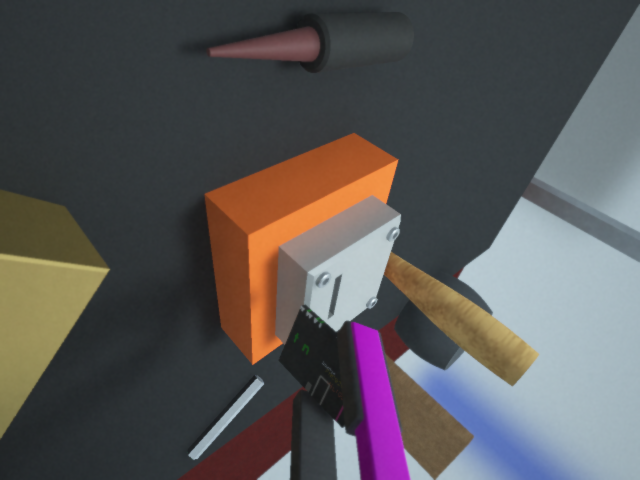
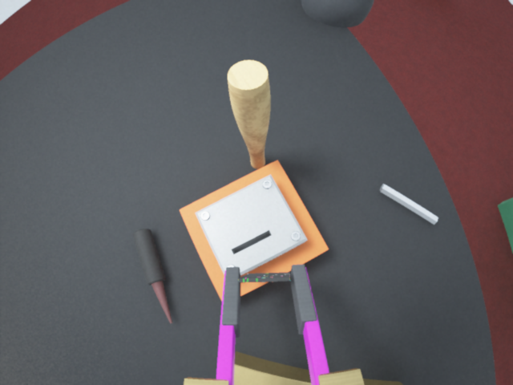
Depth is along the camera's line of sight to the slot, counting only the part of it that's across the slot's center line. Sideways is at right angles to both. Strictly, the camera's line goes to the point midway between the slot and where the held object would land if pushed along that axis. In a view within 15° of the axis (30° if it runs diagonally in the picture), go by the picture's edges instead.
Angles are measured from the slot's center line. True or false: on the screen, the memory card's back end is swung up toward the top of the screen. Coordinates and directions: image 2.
False
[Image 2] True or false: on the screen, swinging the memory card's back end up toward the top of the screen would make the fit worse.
False
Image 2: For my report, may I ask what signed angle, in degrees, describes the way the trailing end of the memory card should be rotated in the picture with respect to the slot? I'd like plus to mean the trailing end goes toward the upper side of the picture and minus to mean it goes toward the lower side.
+3°
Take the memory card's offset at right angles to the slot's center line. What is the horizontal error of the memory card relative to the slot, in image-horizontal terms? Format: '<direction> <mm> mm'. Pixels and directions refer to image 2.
right 10.6 mm
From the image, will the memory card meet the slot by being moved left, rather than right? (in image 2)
Yes
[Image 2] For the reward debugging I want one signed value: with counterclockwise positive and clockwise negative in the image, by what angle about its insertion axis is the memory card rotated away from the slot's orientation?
-25°
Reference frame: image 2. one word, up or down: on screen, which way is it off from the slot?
down
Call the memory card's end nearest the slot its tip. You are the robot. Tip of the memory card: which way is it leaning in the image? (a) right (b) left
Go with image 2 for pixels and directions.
a
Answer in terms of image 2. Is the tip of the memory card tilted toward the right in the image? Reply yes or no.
yes
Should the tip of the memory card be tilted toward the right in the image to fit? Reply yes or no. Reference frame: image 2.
no
